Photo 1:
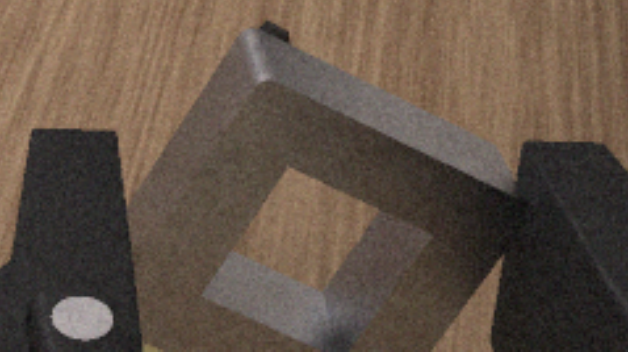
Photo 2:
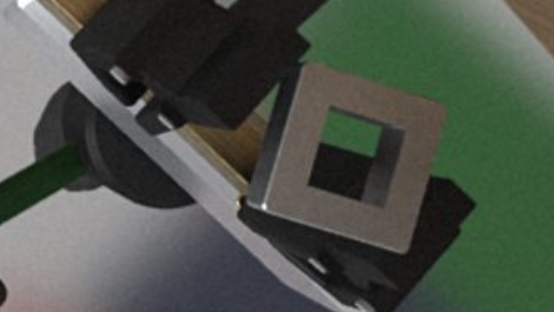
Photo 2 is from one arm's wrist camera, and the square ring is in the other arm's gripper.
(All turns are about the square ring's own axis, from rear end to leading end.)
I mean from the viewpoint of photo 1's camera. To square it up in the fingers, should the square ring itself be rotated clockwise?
No

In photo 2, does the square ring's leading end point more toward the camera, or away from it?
Toward

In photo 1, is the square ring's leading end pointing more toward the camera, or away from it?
Away
